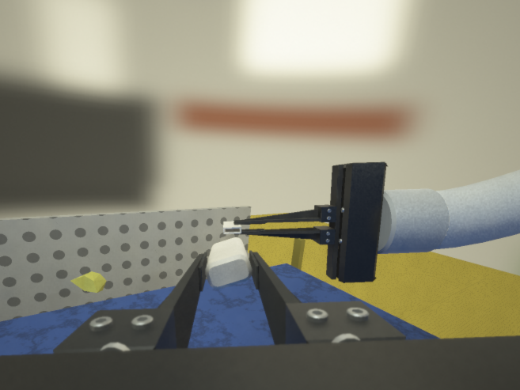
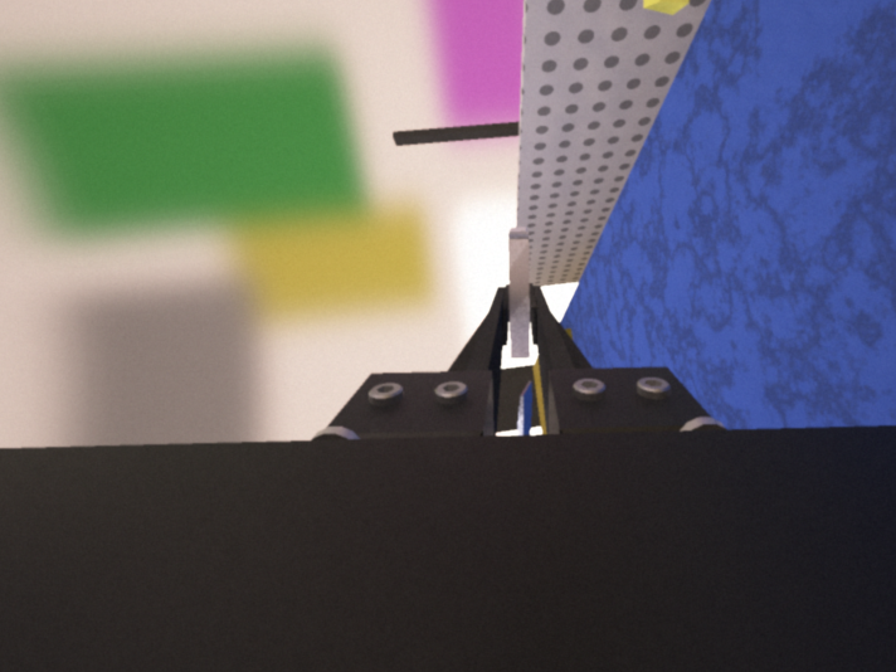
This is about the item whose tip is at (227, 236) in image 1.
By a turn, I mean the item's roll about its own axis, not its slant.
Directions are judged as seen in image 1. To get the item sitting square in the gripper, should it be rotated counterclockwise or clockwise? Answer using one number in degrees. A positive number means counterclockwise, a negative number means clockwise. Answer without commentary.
-16
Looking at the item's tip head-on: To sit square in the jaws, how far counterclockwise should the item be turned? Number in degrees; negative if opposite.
16
